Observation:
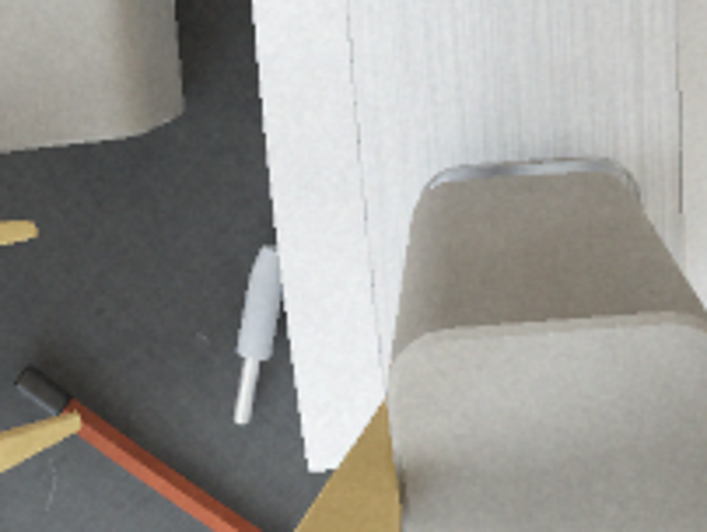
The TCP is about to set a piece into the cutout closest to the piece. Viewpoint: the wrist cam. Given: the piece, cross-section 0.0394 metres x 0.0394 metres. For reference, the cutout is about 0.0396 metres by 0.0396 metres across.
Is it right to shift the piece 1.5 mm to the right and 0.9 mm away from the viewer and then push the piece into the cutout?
Not yet. Tilt the piece's rear end 3° toward the viewer, pivoting on its tip. Then make that move, and push it straight in.
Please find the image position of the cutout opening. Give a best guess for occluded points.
(533, 269)
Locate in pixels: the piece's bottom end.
(527, 282)
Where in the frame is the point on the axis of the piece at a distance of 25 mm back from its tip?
(537, 332)
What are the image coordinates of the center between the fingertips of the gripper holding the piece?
(548, 391)
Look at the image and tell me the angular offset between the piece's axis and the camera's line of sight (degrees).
19
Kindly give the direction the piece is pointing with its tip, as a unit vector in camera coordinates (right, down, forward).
[-0.09, -0.35, 0.93]
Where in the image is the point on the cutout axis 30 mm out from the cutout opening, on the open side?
(545, 318)
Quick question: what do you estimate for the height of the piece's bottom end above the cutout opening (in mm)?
10.3
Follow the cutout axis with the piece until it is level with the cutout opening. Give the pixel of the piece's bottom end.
(524, 267)
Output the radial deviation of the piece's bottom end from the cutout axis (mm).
1.7
